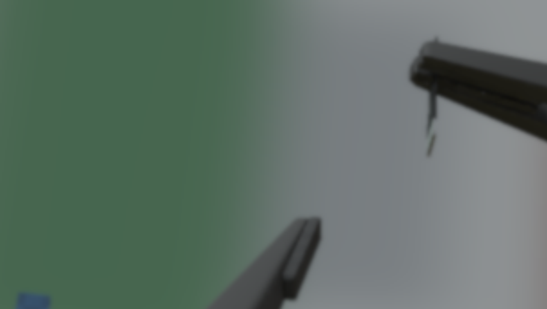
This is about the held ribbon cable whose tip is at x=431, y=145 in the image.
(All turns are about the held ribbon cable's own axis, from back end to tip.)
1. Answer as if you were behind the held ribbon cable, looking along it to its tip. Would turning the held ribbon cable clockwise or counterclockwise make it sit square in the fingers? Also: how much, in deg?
counterclockwise, 12.2 degrees
